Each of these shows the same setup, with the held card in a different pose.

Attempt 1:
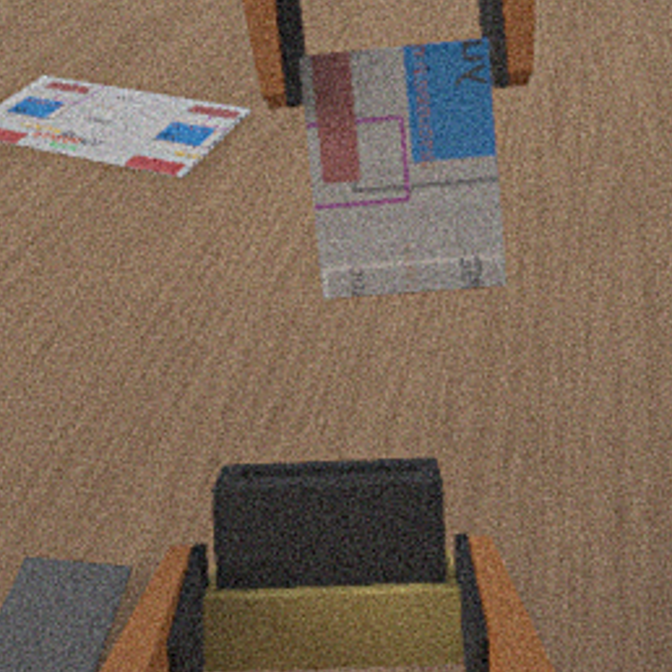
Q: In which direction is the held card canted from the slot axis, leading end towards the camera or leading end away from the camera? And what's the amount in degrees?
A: Away, 6 degrees
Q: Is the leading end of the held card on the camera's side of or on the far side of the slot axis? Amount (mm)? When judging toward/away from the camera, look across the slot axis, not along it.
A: Camera's side, 5 mm
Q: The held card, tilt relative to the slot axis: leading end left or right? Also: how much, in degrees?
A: Right, 3 degrees
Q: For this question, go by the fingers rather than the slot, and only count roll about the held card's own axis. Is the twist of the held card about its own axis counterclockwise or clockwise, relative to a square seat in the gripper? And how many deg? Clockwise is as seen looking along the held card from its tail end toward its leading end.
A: 0 degrees
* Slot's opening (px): (328,471)
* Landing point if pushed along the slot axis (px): (421,481)
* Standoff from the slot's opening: 25 mm

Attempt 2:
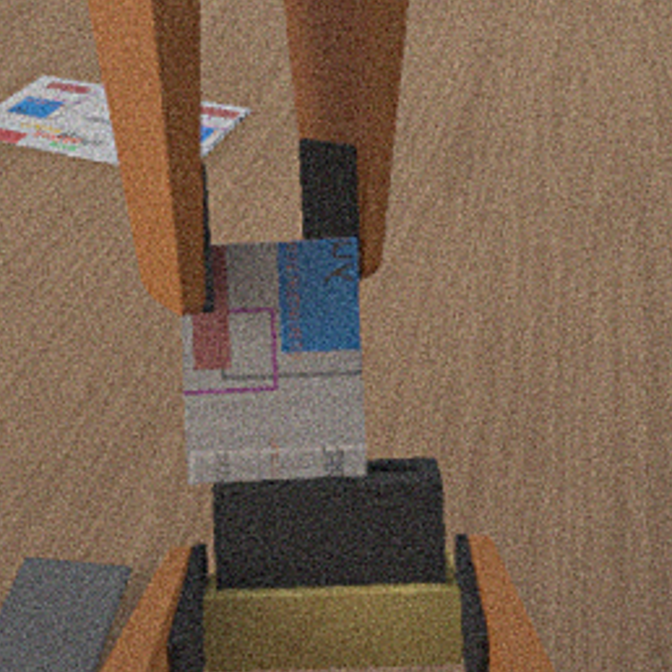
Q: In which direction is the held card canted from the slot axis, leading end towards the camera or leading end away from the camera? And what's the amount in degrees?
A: 0 degrees
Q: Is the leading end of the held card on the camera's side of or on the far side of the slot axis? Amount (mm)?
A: Camera's side, 2 mm
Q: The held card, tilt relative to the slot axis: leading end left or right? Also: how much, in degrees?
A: 0 degrees
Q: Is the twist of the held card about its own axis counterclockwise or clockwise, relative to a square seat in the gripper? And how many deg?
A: Clockwise, 31 degrees
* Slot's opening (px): (328,471)
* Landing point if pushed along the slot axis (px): (277,478)
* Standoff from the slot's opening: 0 mm

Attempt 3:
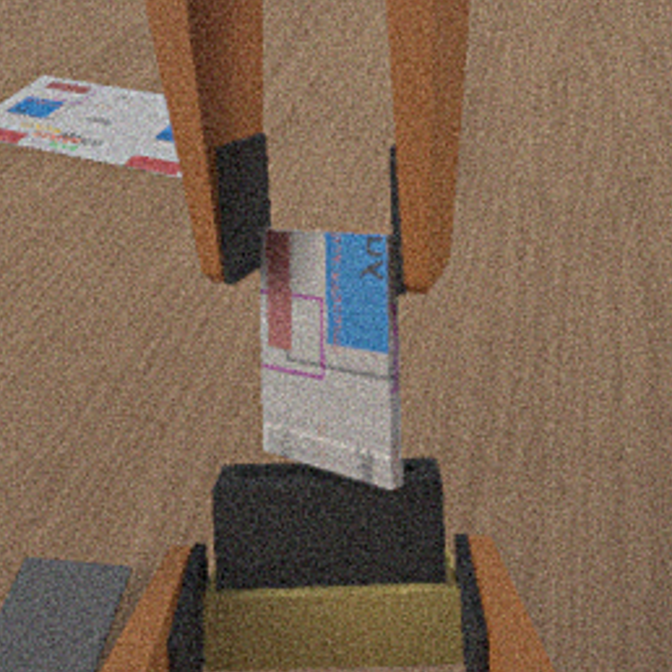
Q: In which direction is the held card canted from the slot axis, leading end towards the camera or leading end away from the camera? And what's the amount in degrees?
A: Towards, 1 degree
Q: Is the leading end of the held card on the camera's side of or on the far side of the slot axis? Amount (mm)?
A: Camera's side, 2 mm
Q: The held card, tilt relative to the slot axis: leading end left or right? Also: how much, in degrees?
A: Left, 1 degree
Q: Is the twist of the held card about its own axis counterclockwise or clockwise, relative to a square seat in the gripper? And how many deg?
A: Clockwise, 24 degrees
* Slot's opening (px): (328,471)
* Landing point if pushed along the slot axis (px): (328,476)
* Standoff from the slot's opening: 1 mm

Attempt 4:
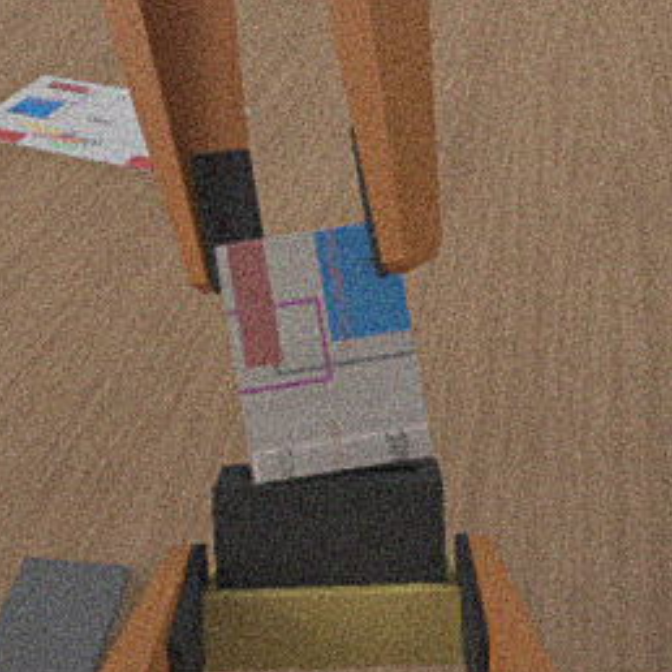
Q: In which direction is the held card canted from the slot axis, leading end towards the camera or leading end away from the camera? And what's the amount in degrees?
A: 0 degrees
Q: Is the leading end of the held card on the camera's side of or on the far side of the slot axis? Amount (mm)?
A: Camera's side, 4 mm
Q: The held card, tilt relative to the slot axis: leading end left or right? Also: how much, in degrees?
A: Right, 7 degrees
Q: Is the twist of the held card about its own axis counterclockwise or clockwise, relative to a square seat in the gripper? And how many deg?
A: Counterclockwise, 23 degrees
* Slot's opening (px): (328,471)
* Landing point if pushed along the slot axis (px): (344,479)
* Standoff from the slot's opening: 2 mm

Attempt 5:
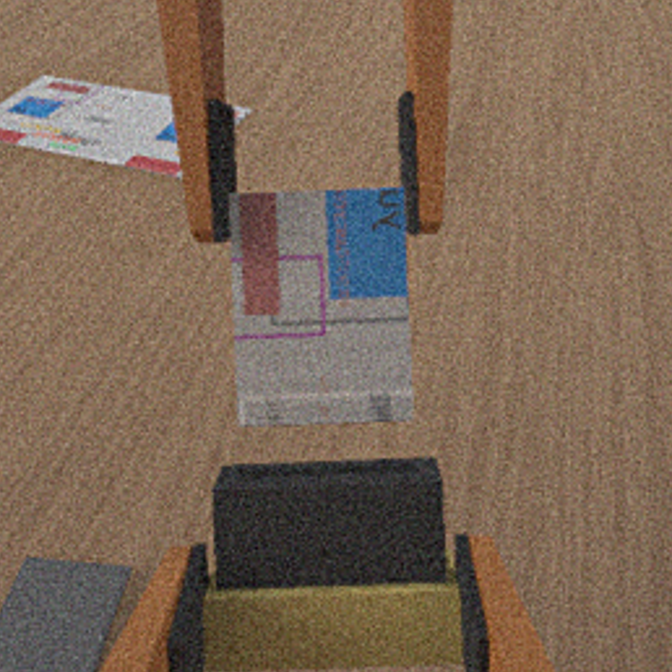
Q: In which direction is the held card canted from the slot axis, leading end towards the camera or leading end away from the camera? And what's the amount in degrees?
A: 0 degrees
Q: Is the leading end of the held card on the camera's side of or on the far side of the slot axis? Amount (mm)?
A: 0 mm
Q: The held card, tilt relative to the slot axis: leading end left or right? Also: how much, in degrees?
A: 0 degrees
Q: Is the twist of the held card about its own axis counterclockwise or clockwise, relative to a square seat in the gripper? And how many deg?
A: 0 degrees
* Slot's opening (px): (328,471)
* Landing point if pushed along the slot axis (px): (328,471)
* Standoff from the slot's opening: 7 mm

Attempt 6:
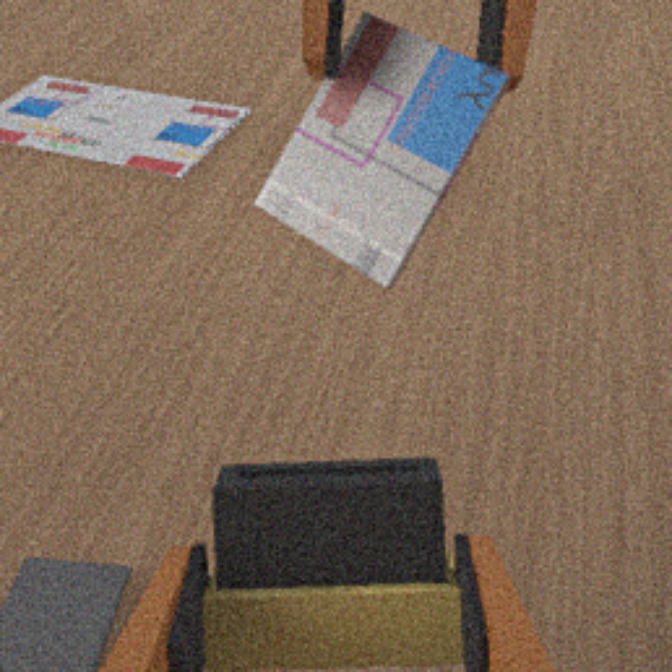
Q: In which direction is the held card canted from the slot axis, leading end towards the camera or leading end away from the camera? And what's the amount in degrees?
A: 0 degrees
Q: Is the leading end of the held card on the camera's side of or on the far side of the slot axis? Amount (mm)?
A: 0 mm
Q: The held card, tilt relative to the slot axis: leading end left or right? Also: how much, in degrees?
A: Left, 32 degrees
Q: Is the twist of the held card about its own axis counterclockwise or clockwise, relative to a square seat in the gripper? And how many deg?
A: Clockwise, 27 degrees
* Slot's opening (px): (328,471)
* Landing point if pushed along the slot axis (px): (329,471)
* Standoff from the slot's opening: 31 mm

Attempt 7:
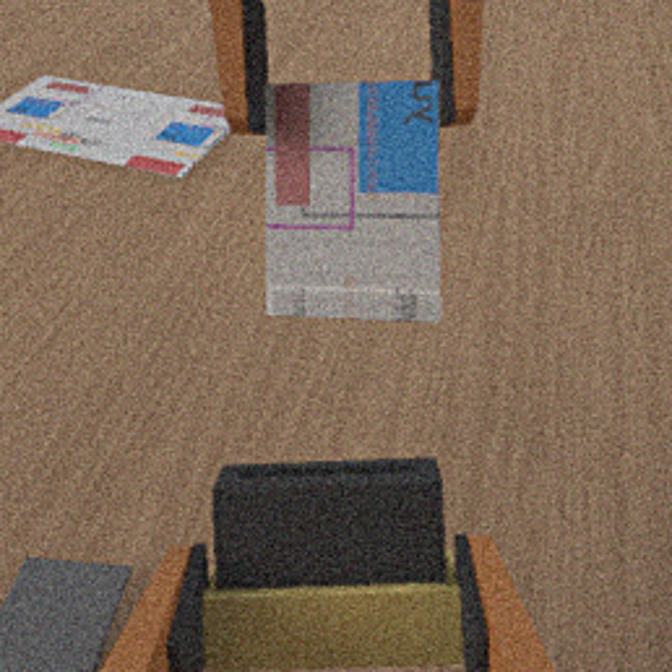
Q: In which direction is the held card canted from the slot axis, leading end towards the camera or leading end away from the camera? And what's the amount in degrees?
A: 0 degrees
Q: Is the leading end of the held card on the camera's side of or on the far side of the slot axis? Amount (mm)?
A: Camera's side, 2 mm
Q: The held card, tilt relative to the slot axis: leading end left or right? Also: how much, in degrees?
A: Left, 2 degrees
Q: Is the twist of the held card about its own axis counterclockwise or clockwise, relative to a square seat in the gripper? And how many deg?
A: Clockwise, 13 degrees
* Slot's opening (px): (328,471)
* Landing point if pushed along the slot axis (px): (358,473)
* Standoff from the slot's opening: 21 mm

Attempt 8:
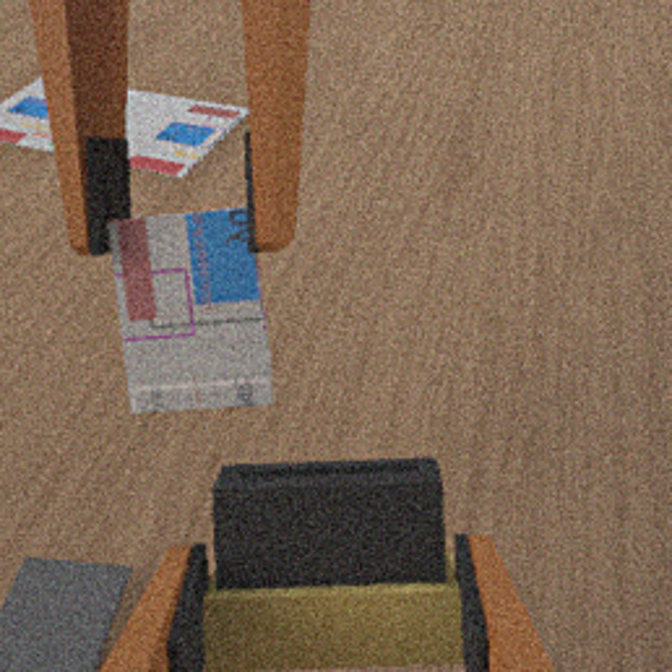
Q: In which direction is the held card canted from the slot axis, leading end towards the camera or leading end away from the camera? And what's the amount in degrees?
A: Away, 1 degree
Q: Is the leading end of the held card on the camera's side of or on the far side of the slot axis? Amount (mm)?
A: Far side, 24 mm
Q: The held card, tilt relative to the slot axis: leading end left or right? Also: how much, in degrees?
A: Right, 4 degrees
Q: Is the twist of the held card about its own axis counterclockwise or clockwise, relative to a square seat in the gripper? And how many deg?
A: 0 degrees
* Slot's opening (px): (328,471)
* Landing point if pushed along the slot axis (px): (203,427)
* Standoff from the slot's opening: 3 mm
